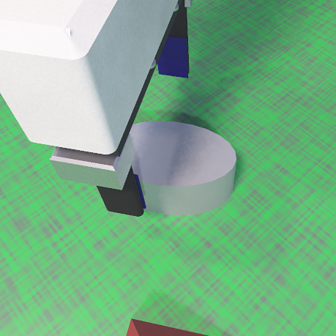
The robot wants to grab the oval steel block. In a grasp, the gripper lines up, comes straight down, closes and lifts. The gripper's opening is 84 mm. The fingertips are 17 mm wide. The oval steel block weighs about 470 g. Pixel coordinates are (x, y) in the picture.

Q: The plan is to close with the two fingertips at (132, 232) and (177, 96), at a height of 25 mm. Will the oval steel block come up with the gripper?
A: Yes
